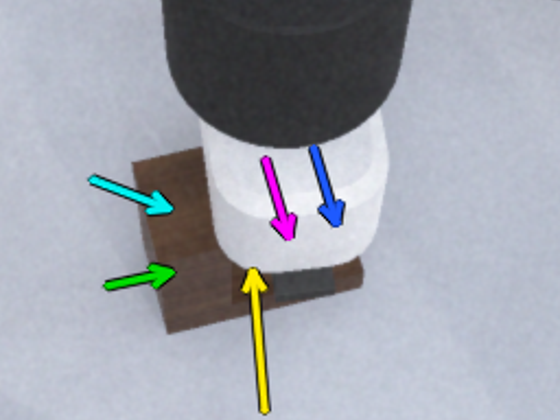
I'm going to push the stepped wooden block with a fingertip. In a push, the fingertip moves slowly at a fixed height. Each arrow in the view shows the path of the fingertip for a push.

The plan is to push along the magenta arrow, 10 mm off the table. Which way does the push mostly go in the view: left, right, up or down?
down

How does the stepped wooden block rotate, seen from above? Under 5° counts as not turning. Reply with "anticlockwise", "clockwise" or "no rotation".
clockwise
